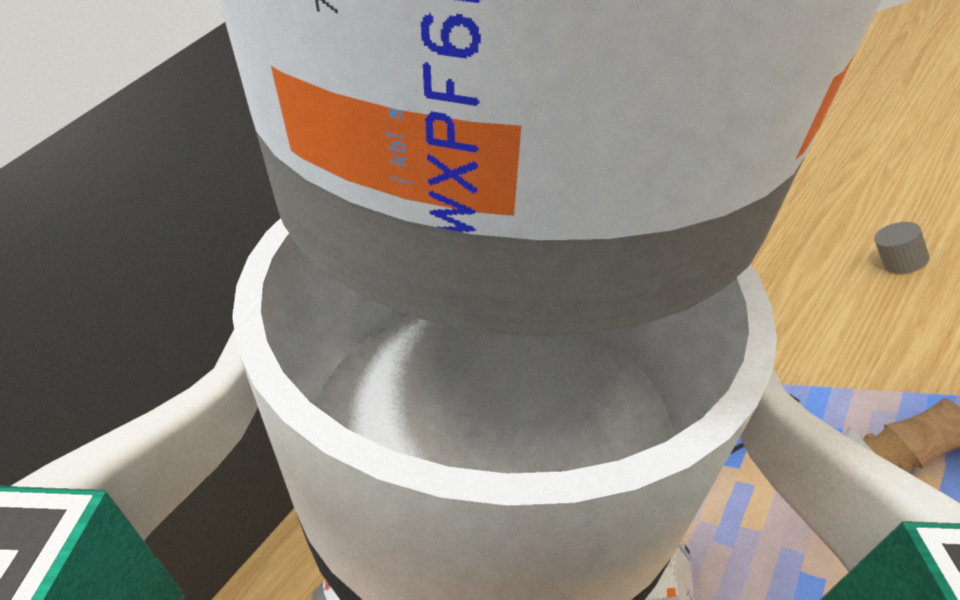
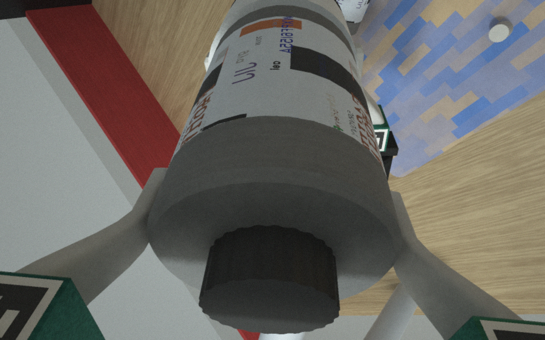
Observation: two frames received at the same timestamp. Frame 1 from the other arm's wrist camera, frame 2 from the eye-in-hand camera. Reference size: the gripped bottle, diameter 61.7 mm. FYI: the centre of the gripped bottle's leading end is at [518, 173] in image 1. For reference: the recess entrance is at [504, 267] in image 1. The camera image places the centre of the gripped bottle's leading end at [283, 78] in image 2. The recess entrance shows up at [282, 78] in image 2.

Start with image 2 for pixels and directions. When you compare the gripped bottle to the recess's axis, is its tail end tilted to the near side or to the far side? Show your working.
If it were straight, the gripped bottle would be seen about 26° from end-on
It's seen about 30° from end-on
Its tail end leans 30 - 26 = 4° to the far side, so its leading end points to the near side
So: far side
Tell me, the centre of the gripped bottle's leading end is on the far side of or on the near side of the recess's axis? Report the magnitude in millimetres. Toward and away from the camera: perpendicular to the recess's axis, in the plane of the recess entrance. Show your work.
Image 2: leading end at [283, 78], recess at [282, 78]
Image 1: leading end at [518, 173], recess at [504, 267]
Let g be the gap along the axis, d the offset away from image 2's camera, and s the offset to the right in image 2
s ≈ 0.6 mm
In image 2 it looks -0.1 mm out along the axis: 0.44 g + 0.9 d = -0.1
In image 1 it looks 12.6 mm out along the axis: 0.79 g - 0.61 d - 0.04 s = 12.6
Solving: g = 11.5 mm, d = -5.8 mm
So: near side, 5.8 mm
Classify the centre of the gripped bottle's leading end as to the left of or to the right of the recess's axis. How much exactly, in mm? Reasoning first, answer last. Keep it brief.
Leading end at [283, 78], recess at [282, 78]
Gap along the axis ≈ 11.6 mm
Pushed straight in, it lands at [284, 67]
Its miss has a component of 1.2 px right
Scale that way ≈ 2.12 px/mm
Offset = 1.2 / 2.12 = 0.6 mm
So: right, 0.6 mm
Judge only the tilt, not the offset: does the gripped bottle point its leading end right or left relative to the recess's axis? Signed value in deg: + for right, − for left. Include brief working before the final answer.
Leading end at [283, 78]
50 mm back along its center line: [278, 156]
If it were straight, that would be at [278, 148]
The difference has a component of 0.1 px right
At about 3.08 px/mm, that's 0.1 / 3.08 = 0.0 mm
Its tail end leans asin(0.0 / 50) = 0° that way
So: 0
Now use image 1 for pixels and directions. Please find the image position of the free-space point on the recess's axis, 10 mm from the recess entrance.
[509, 204]
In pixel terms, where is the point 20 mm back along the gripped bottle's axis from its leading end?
[532, 11]
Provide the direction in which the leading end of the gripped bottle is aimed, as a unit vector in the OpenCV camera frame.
[-0.02, 0.71, 0.70]
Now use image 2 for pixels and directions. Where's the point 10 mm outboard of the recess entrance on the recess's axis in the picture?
[281, 88]
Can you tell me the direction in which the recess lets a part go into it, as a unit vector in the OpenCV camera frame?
[0.05, -0.67, 0.74]
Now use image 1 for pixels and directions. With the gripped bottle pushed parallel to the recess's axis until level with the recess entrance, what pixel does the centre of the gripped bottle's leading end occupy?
[512, 244]
